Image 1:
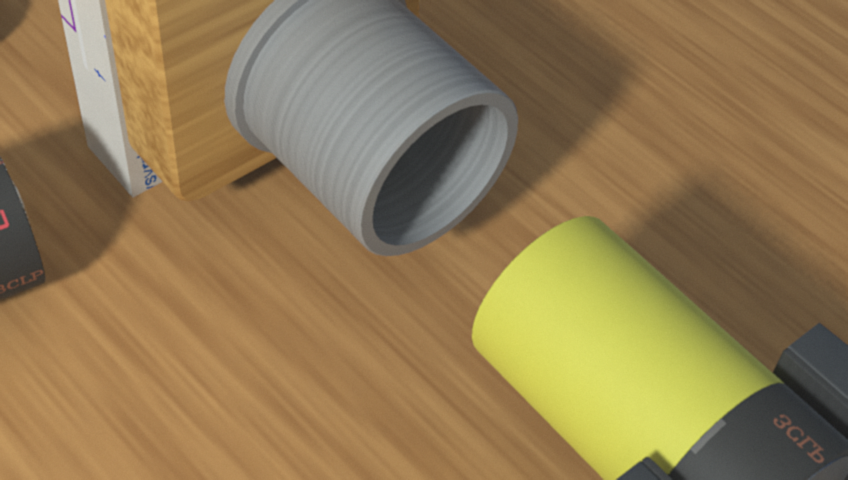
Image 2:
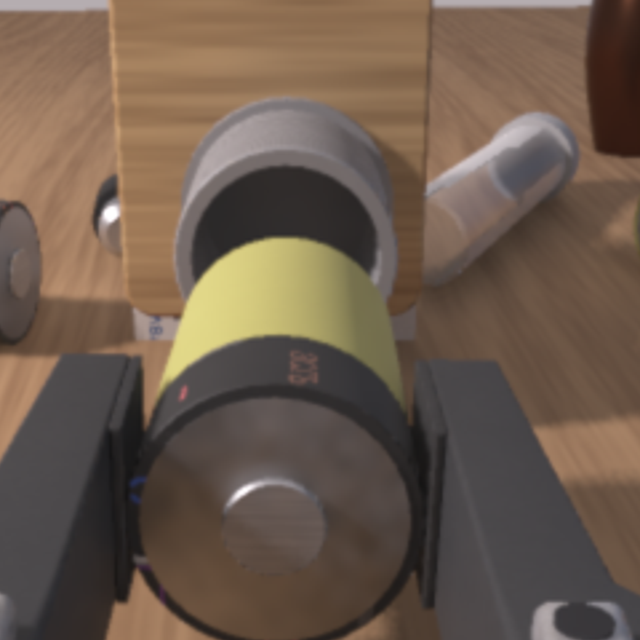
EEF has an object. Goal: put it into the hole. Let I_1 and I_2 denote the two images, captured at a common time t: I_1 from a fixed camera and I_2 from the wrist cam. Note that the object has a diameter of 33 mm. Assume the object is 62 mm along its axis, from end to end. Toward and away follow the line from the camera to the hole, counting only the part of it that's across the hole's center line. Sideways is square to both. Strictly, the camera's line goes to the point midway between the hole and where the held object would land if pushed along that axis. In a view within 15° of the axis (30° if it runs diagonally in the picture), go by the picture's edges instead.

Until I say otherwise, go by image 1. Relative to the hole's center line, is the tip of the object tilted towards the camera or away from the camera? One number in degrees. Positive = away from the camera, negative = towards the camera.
1
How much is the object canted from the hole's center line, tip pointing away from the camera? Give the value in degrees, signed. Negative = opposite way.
1
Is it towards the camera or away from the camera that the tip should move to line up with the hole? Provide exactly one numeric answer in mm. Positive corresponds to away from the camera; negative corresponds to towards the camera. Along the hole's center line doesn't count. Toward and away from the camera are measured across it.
-4.2
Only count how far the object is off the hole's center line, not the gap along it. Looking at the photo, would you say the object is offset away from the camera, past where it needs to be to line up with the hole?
Yes
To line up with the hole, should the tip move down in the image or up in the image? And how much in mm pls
up, 2.2 mm
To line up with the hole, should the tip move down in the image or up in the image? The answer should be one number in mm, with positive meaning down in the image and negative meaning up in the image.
-2.2
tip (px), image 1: (539, 285)
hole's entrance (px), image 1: (441, 176)
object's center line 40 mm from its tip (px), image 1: (695, 434)
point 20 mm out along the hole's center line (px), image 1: (511, 242)
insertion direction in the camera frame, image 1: [-0.64, -0.62, 0.45]
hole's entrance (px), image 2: (285, 259)
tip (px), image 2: (286, 340)
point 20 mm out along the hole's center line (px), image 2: (284, 295)
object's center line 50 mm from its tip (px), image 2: (277, 480)
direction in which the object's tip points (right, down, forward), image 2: [0.02, -0.35, 0.93]
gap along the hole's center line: 28.2 mm
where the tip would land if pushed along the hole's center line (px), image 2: (287, 285)
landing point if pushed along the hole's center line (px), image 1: (441, 192)
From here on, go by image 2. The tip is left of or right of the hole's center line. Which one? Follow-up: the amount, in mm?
right, 0.4 mm
